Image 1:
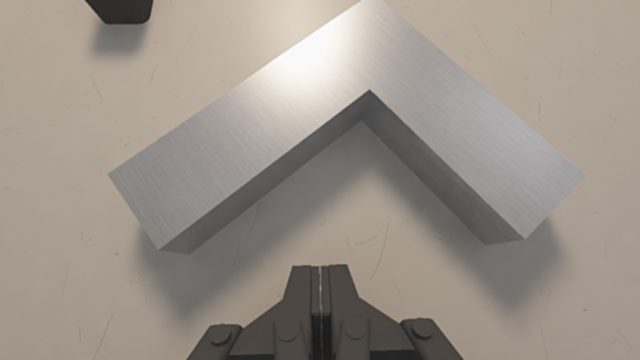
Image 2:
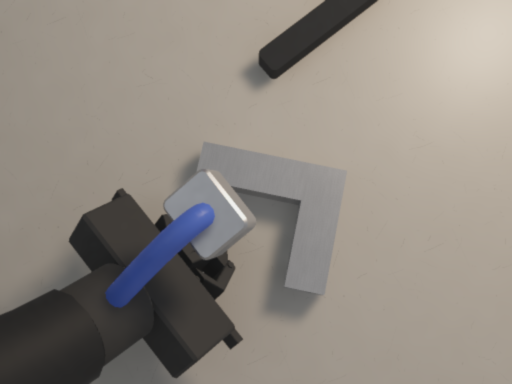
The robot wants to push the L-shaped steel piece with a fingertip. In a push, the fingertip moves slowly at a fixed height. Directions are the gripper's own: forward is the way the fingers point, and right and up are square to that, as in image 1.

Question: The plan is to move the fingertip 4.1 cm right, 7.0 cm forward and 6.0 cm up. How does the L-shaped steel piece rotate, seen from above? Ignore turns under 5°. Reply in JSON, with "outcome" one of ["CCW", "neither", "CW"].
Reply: {"outcome": "CCW"}
